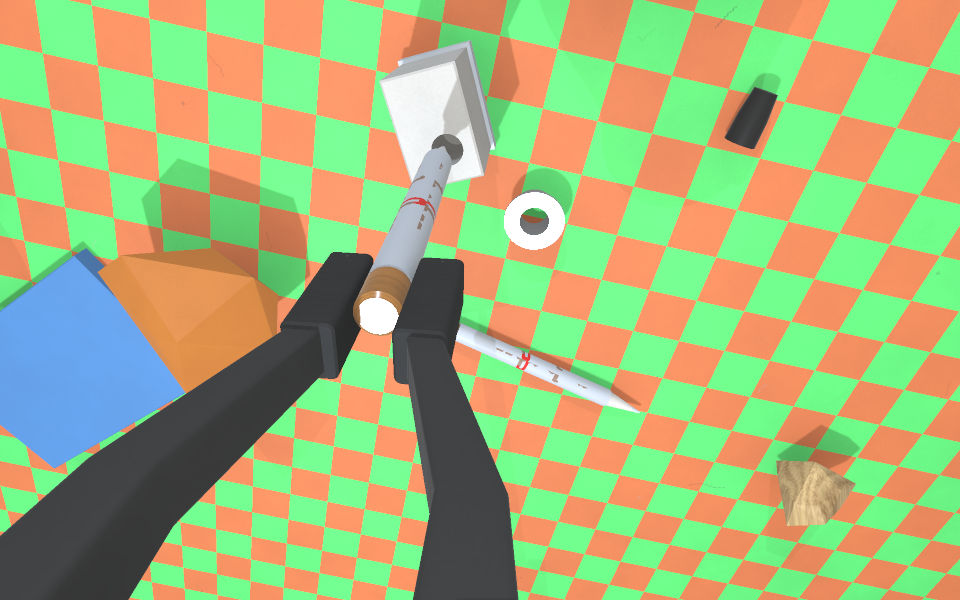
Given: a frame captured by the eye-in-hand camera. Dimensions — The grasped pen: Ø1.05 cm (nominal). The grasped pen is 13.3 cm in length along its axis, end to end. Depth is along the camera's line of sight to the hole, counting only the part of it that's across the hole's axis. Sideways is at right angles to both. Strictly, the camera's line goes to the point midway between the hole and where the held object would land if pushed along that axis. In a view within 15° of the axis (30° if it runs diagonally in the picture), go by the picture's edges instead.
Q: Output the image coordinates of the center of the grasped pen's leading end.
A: (443, 147)

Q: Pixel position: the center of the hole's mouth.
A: (447, 150)

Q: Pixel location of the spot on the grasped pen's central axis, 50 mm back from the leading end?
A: (428, 186)

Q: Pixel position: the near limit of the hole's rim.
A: (454, 135)

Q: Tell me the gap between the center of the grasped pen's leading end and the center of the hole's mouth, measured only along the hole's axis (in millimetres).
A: 0.2 mm

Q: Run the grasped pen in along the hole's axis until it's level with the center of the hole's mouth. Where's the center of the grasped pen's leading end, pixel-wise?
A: (443, 146)

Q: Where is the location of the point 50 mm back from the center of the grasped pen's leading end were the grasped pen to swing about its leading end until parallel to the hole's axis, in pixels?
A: (423, 187)

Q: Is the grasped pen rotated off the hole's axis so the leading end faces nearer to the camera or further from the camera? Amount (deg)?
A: further, 1°

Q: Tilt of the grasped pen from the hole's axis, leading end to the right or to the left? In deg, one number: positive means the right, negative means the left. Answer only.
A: -1

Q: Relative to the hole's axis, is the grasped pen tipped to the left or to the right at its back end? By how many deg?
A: right, 1°

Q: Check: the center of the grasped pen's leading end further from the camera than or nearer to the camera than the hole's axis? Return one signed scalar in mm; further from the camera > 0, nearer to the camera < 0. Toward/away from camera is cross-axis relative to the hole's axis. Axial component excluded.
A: -0.4

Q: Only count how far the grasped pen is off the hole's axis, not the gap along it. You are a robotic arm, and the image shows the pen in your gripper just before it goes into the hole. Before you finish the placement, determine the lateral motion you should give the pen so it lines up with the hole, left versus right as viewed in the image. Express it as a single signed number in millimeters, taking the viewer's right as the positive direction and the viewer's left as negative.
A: +1.8 mm

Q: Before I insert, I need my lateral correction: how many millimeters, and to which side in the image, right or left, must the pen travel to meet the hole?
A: 1.8 mm, right
